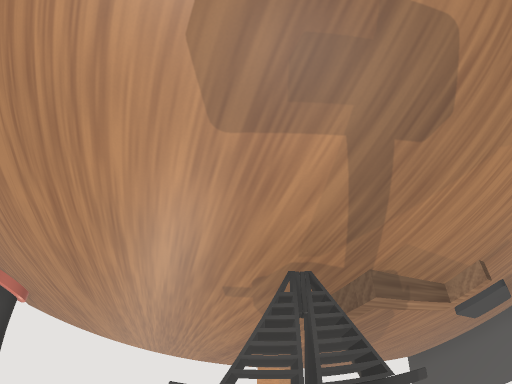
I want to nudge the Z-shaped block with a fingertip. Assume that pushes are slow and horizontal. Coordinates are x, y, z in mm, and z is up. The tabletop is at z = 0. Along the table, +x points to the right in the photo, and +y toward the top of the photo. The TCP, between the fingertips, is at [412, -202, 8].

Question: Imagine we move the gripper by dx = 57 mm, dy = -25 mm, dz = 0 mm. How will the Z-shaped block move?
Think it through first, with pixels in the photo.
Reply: The push goes from [298, 274] to [378, 288].
In the photo, it goes mostly right.
The center of mass is at [415, 294].
The push's line passes through the center of mass.
Pushing right, through the center of mass, slides it with almost no turn.
Answer: It slides along with almost no turn.
